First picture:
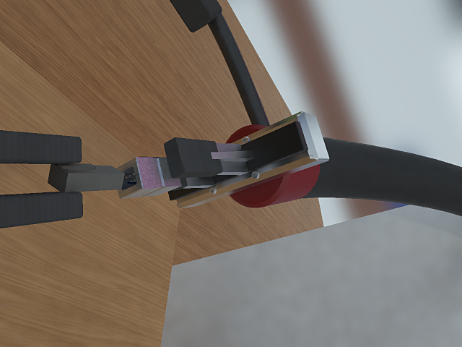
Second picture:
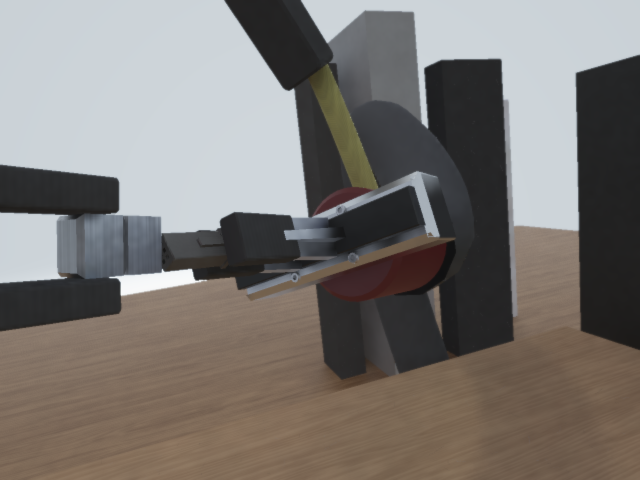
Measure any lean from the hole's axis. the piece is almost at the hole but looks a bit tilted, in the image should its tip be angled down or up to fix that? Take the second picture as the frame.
its tip should be angled up.

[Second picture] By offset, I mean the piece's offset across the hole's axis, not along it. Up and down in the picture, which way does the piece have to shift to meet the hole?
Up

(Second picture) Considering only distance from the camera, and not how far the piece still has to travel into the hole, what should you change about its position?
Move it farther from the camera

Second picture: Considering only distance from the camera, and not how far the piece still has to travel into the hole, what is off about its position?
It is too close to the camera
